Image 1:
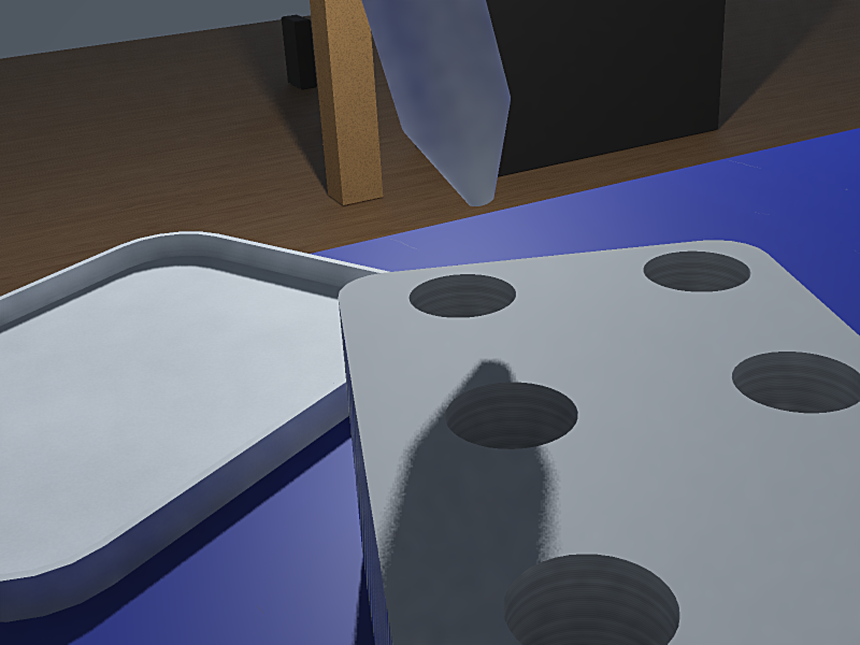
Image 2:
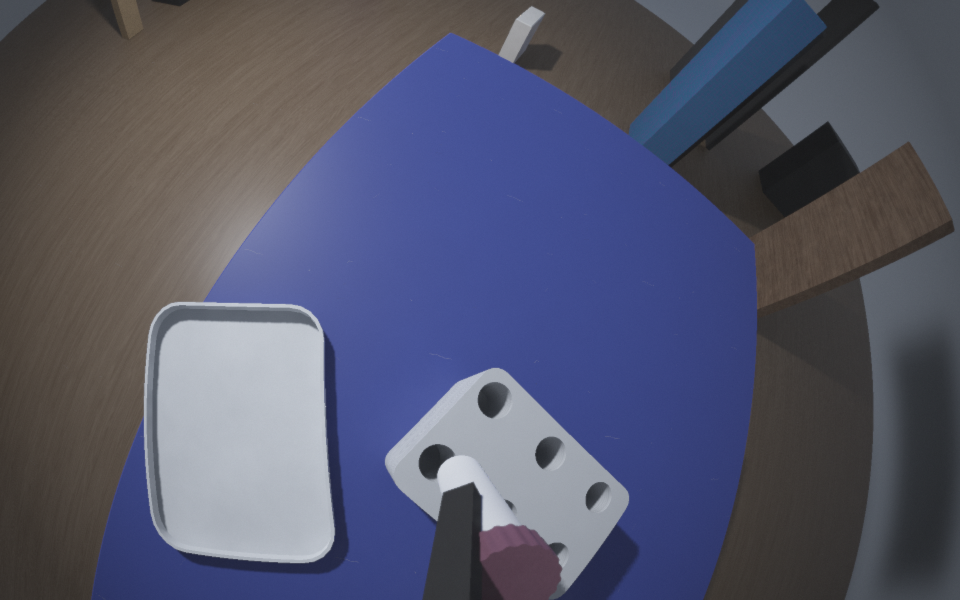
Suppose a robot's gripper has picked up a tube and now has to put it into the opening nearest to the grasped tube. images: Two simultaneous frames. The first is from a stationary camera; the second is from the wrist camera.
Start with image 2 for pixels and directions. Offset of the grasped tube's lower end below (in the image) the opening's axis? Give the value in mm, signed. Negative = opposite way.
-2
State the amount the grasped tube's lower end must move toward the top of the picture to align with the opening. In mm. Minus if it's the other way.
-2
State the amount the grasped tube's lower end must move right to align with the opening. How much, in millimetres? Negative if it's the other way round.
-4
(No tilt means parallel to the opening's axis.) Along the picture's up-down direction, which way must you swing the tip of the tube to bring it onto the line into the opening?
Downward
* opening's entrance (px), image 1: (462, 295)
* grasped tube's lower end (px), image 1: (481, 199)
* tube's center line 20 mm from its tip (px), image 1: (454, 107)
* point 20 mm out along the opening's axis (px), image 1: (458, 203)
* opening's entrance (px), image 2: (438, 463)
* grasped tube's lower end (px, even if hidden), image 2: (454, 463)
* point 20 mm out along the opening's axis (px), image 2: (446, 467)
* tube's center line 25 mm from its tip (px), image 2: (462, 481)
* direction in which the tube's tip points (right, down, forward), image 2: [-0.22, 0.09, 0.97]
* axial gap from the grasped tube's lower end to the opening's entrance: 21 mm
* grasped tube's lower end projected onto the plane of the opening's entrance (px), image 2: (444, 459)
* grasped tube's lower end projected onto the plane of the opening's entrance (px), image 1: (484, 295)
